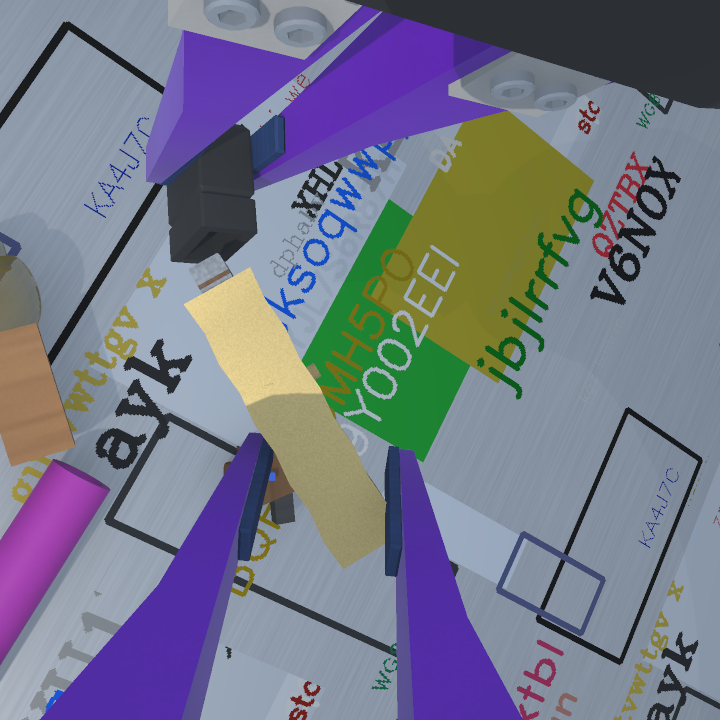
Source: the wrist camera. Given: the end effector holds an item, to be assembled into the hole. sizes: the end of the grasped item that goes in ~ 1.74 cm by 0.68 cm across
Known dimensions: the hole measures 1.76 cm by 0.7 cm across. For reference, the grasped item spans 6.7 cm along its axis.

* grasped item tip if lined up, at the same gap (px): (213, 267)
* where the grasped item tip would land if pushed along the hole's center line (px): (206, 244)
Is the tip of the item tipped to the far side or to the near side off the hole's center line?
near side
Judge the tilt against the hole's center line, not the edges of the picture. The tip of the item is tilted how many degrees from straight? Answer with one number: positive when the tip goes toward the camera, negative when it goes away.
+8°
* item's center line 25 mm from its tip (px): (268, 369)
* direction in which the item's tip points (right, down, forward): [-0.50, -0.87, -0.06]
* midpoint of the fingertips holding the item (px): (330, 452)
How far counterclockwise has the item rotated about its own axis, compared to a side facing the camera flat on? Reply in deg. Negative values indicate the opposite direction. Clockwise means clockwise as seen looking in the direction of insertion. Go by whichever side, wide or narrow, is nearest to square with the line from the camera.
2
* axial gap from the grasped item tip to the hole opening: 5 mm
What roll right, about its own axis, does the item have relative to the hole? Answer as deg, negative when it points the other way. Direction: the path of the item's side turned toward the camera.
-28
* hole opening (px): (212, 247)
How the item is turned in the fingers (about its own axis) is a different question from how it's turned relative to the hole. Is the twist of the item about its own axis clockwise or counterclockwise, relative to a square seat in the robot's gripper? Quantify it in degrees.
clockwise, 5 degrees
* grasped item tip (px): (207, 265)
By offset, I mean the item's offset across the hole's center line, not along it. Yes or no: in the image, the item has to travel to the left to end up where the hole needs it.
No
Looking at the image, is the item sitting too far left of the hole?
Yes
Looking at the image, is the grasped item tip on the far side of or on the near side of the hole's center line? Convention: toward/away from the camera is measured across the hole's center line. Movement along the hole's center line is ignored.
near side
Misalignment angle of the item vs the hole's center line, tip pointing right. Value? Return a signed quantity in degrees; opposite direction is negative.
-26
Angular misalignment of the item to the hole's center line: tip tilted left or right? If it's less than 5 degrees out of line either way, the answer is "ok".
left
